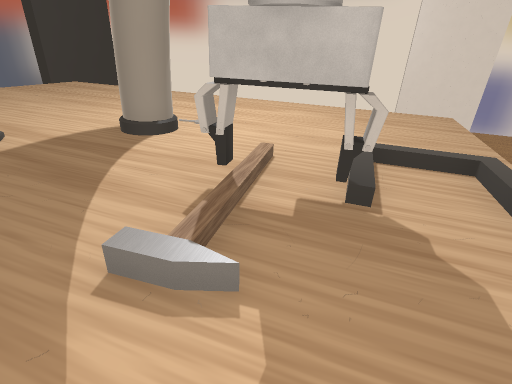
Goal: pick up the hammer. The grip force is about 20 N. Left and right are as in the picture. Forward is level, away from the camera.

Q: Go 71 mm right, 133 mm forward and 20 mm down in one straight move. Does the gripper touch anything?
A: Yes
